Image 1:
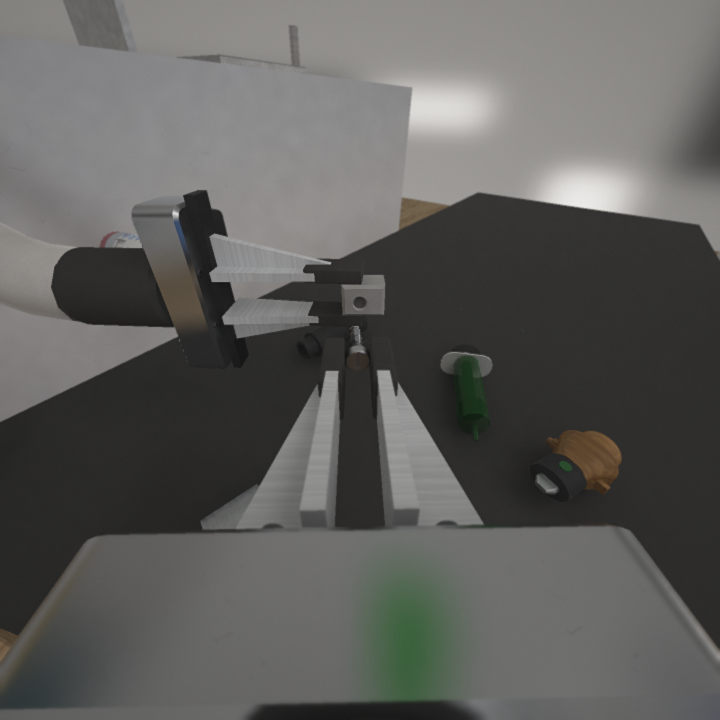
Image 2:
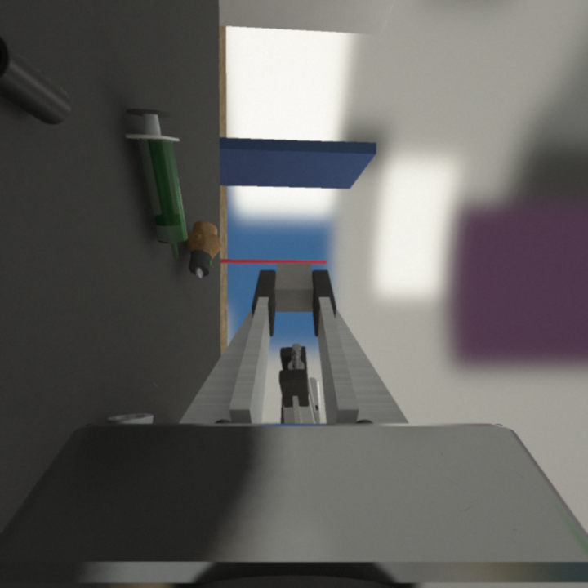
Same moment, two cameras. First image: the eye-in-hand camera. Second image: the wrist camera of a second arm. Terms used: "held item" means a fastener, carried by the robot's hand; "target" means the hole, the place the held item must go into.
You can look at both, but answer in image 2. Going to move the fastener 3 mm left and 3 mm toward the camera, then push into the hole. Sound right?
No. That move goes the wrong way. Swing the fastener's rear end 3° toward the camera, pivoting on its leading end. Move the fastener 3 mm left and 3 mm away from the camera. Then push it straight in.
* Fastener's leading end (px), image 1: (355, 330)
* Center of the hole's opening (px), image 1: (359, 303)
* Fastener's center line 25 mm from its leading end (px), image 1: (357, 359)
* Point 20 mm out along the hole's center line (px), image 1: (360, 320)
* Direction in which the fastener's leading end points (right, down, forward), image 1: [-0.06, -0.59, 0.81]
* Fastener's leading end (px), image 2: (296, 346)
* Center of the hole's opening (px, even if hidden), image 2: (292, 301)
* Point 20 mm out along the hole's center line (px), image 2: (292, 326)
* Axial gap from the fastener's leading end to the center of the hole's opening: 36 mm
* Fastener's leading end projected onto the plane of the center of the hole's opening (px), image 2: (296, 305)
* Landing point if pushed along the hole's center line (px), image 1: (355, 299)
